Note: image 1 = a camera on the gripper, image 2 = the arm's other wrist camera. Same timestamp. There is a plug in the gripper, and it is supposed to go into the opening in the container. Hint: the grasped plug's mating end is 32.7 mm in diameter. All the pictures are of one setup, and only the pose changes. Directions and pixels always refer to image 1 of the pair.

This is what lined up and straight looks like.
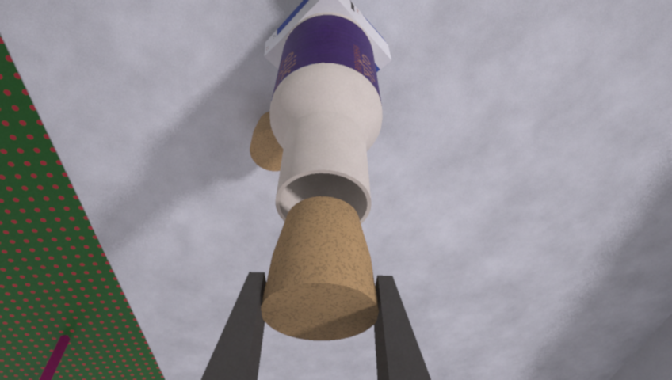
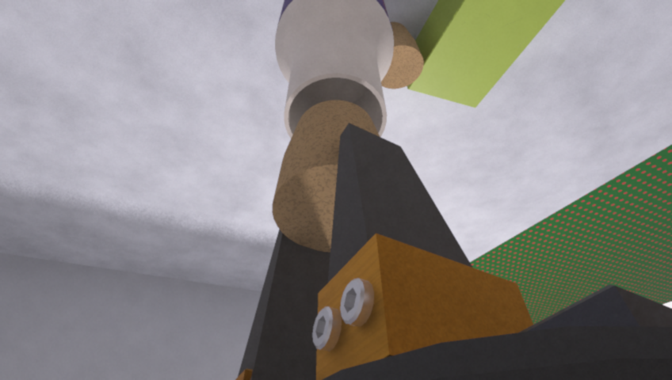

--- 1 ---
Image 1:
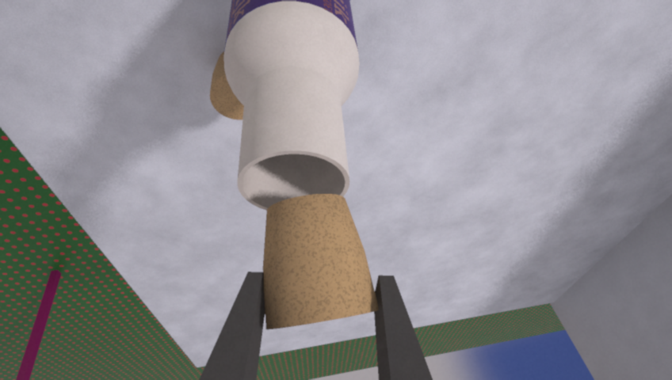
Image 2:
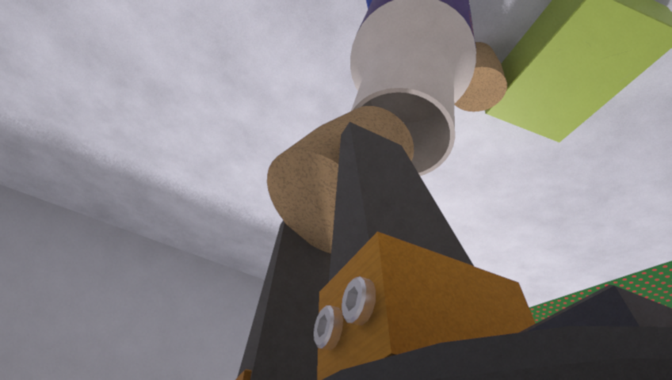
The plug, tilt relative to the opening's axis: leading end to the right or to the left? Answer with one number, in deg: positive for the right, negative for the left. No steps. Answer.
-6.6
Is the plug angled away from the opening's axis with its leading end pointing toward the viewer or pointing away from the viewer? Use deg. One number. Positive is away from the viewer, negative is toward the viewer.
-16.6
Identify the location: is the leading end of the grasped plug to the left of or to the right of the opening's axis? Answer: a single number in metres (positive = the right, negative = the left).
0.004
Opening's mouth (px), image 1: (294, 186)
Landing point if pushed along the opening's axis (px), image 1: (306, 195)

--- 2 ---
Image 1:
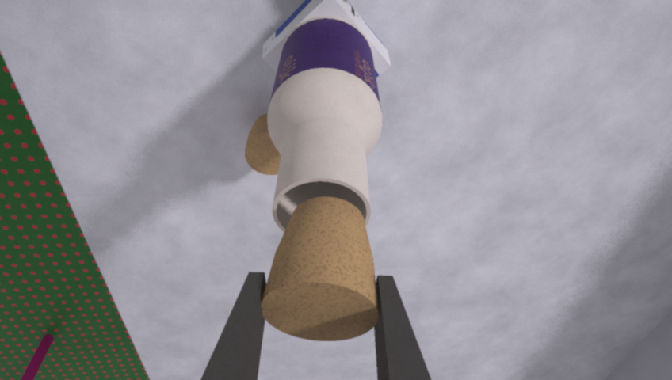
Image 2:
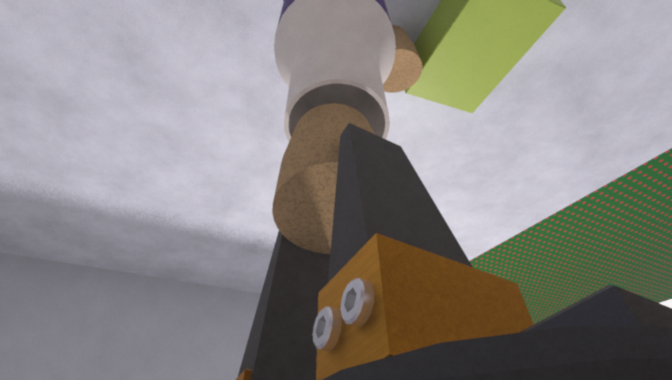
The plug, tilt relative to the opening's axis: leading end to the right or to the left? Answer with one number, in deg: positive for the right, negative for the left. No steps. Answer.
3.2
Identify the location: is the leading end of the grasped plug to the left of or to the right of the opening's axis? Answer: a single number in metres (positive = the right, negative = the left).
0.002
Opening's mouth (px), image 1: (321, 214)
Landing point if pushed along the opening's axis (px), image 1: (327, 215)

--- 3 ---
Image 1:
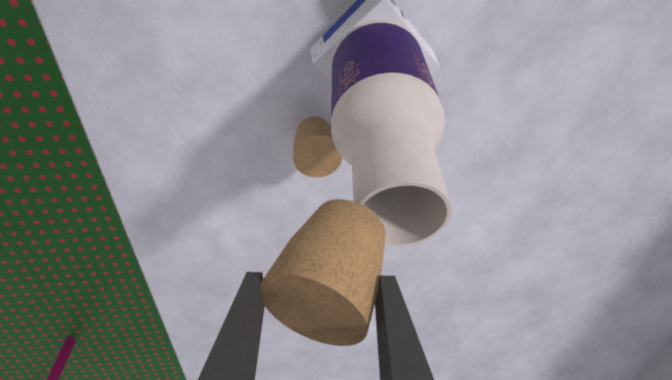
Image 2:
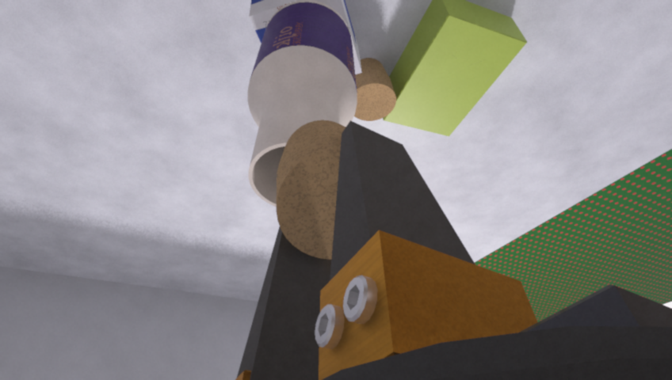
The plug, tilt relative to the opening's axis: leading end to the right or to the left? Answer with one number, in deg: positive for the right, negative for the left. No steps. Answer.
19.5
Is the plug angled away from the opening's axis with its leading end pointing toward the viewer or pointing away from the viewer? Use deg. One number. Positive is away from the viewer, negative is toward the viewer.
4.6
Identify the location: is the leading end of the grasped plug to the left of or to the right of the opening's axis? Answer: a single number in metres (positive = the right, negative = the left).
-0.019
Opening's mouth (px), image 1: (402, 217)
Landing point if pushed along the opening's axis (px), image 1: (349, 212)
